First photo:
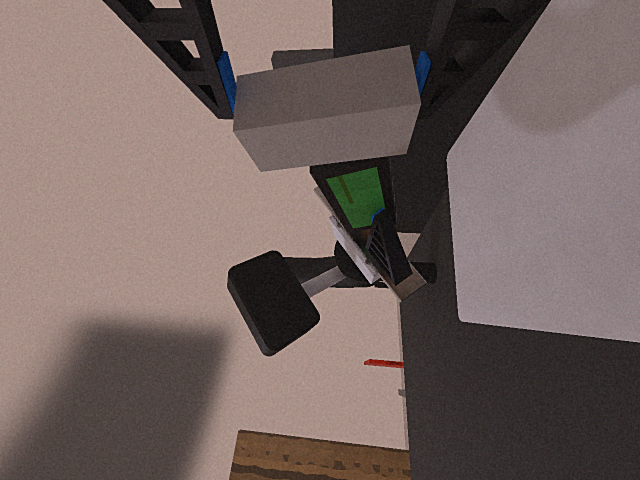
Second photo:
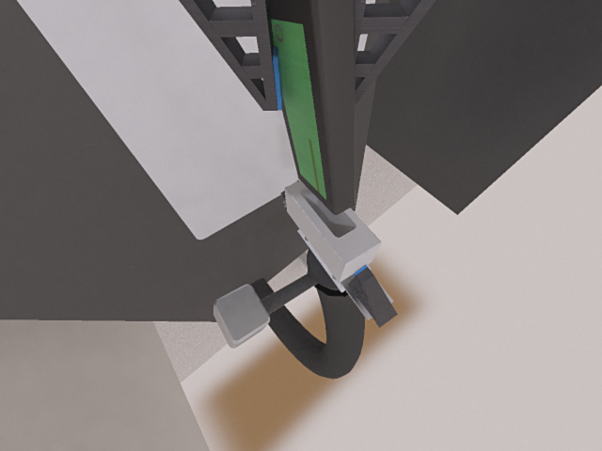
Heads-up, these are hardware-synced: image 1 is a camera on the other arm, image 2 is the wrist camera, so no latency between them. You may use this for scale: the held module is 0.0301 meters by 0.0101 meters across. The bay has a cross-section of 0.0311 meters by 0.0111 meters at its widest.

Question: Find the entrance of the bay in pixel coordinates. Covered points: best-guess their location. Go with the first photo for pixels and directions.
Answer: (337, 137)

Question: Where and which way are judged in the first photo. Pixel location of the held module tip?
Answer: (346, 154)

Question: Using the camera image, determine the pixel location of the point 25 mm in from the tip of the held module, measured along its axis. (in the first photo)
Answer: (358, 189)

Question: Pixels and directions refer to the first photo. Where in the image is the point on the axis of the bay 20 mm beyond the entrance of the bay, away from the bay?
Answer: (341, 170)

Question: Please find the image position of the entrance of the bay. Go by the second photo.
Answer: (326, 208)

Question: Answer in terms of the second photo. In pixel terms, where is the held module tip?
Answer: (324, 189)

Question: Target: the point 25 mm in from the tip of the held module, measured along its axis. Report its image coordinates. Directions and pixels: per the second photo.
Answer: (317, 135)

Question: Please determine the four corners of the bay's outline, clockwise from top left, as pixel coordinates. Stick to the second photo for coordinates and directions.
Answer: (298, 190), (317, 181), (358, 227), (337, 239)

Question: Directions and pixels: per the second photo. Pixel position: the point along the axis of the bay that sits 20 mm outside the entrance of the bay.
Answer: (330, 176)

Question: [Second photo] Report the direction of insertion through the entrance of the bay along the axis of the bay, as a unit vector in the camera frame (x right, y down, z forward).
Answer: [0.02, 0.54, 0.84]

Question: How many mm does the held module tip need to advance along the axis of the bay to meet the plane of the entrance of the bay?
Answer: 9.8 mm

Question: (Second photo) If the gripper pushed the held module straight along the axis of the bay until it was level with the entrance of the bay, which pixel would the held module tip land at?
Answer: (323, 203)

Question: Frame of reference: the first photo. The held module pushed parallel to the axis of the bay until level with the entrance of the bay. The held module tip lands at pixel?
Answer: (345, 136)

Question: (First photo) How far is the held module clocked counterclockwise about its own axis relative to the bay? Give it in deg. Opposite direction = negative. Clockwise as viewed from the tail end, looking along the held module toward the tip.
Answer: -1

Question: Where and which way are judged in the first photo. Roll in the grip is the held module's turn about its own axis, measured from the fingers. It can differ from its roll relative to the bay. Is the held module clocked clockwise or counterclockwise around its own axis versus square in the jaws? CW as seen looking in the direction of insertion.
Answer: counterclockwise

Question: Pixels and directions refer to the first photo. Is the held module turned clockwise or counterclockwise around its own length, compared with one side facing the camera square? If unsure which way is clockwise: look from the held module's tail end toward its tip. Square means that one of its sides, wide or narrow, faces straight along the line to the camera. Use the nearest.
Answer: counterclockwise

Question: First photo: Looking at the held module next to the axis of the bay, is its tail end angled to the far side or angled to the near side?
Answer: near side

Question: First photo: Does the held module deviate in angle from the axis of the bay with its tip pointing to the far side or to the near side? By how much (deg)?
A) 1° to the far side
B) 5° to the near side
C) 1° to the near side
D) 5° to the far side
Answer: D

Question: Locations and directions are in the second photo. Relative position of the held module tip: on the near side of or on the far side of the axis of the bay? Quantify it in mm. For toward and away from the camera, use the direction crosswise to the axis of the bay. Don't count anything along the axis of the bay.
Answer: 2.1 mm to the far side

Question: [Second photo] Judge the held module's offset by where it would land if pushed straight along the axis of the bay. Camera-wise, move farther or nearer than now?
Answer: Nearer

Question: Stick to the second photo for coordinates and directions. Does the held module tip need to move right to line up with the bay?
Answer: yes

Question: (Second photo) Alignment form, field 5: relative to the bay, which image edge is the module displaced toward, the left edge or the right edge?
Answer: Left edge

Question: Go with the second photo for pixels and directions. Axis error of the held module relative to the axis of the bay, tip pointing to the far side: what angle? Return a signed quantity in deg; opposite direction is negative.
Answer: -5

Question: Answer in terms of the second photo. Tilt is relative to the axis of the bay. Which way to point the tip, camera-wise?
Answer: Away from the camera.
